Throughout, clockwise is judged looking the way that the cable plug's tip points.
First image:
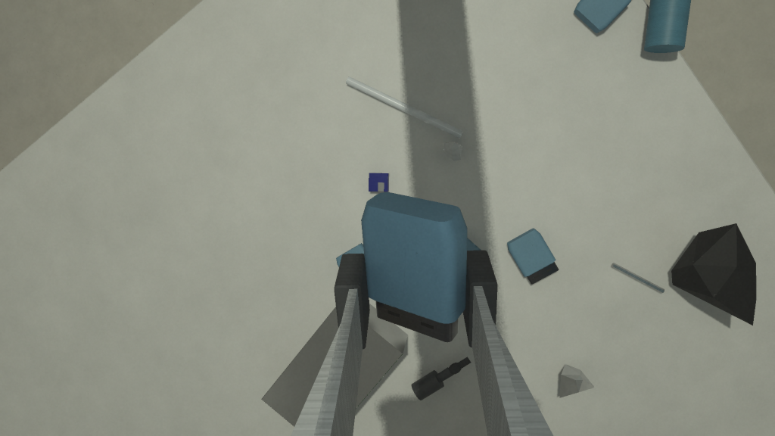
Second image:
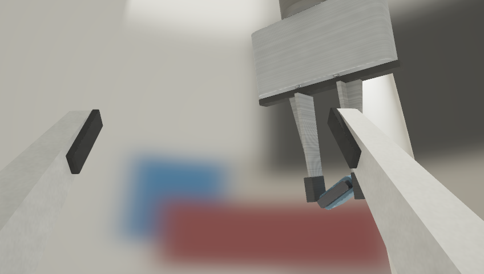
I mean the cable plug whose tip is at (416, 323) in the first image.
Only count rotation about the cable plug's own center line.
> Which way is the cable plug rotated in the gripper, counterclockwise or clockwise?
Clockwise

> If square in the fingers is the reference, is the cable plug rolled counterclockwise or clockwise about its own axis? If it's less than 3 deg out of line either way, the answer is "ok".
Clockwise
